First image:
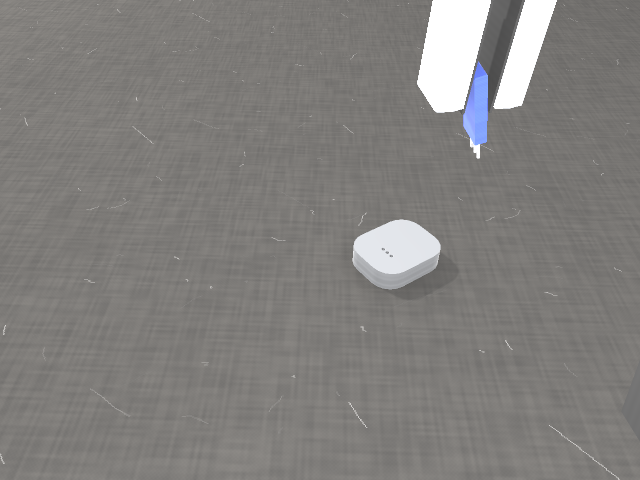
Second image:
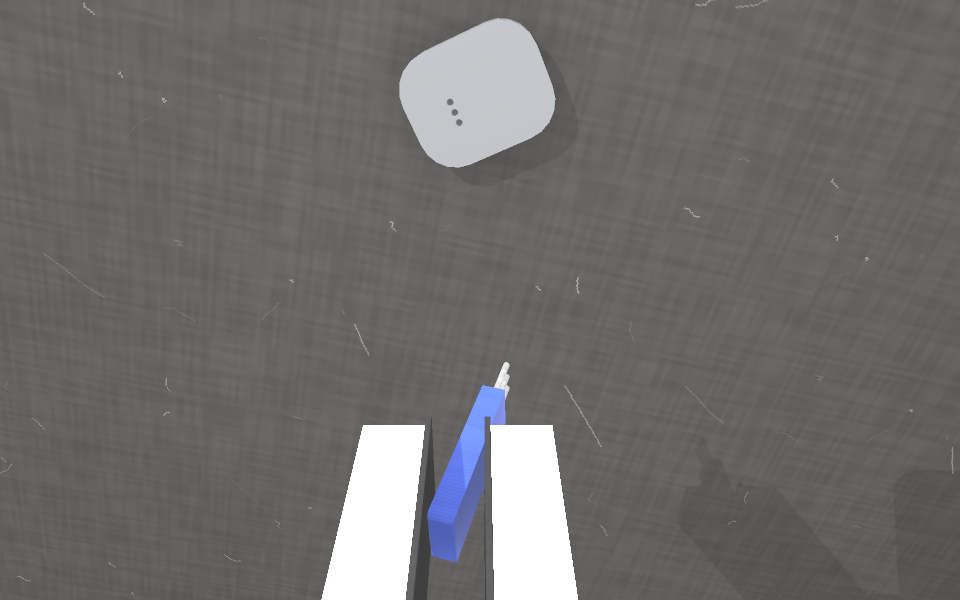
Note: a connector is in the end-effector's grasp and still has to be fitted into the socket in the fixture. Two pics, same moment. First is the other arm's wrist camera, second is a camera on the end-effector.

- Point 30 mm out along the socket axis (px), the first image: (394, 192)
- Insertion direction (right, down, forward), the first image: [-0.01, 0.76, 0.65]
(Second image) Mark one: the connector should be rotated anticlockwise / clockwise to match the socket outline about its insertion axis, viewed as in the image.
anticlockwise
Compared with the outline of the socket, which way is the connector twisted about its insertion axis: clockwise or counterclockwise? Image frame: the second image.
It's twisted clockwise.
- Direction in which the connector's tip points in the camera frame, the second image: [0.29, -0.57, 0.77]
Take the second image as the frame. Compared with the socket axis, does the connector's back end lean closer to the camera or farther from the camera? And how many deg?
Farther, 12 degrees
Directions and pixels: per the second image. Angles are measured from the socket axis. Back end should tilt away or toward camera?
toward
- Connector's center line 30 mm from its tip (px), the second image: (444, 532)
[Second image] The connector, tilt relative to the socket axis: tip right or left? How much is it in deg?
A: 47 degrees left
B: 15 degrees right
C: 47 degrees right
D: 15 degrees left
B
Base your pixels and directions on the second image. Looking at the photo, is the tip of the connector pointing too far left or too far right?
It's pointing too far right.
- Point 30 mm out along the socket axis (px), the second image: (445, 140)
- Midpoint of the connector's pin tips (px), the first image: (475, 151)
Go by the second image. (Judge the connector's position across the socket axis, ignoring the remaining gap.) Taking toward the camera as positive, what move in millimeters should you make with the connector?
29.3 mm
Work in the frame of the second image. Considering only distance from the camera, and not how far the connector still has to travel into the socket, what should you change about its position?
Move it closer to the camera
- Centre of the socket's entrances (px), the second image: (454, 112)
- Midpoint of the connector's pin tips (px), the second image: (506, 376)
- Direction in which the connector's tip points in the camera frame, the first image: [0.22, 0.58, 0.79]
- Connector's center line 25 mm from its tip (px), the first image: (475, 86)
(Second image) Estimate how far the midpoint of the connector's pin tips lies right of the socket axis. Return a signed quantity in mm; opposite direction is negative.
14.9
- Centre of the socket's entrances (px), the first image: (387, 252)
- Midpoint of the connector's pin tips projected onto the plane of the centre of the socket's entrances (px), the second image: (504, 236)
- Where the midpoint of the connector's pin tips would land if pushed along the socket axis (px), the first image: (441, 302)
